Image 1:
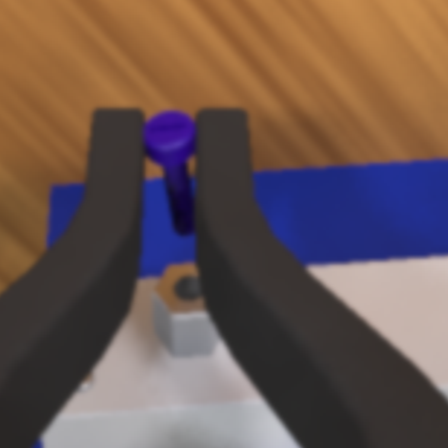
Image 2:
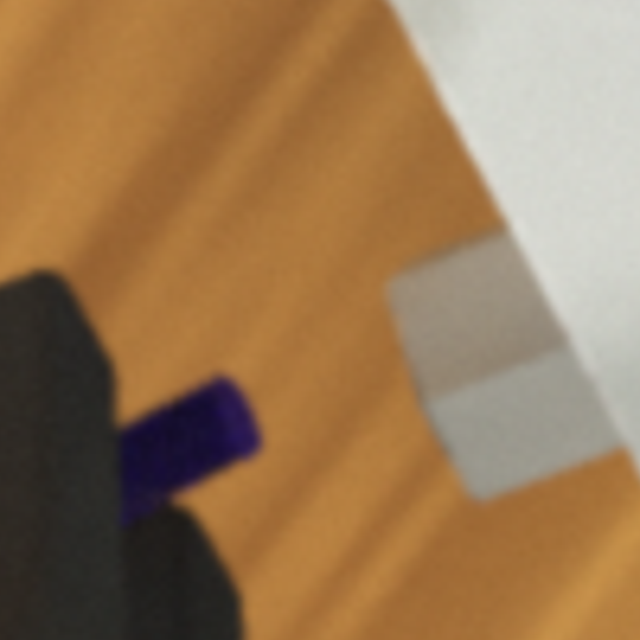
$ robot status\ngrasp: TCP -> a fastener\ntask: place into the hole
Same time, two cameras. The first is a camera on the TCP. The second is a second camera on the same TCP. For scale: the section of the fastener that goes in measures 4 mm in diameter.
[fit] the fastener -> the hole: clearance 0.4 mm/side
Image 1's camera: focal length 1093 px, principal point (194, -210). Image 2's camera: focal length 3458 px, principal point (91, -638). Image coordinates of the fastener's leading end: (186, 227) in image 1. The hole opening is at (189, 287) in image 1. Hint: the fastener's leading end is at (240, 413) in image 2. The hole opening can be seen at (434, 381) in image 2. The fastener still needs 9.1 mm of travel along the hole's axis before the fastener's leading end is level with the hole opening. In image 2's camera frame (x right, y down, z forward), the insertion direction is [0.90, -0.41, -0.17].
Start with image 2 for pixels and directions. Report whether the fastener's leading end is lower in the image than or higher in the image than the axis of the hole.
Higher
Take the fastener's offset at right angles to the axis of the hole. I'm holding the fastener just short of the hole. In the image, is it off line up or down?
up
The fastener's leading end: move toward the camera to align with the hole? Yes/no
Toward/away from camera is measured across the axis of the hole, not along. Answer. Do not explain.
Yes
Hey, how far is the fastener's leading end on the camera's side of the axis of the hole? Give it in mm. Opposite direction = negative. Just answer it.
-2
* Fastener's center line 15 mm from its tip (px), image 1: (171, 149)
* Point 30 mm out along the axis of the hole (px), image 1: (183, 129)
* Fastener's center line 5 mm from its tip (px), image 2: (144, 462)
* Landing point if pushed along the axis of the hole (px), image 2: (429, 339)
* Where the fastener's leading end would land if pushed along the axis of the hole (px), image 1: (187, 272)
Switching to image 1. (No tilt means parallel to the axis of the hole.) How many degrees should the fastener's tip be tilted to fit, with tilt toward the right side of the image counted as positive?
-6°
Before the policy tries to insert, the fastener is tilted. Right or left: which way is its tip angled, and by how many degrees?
Right, 6 degrees
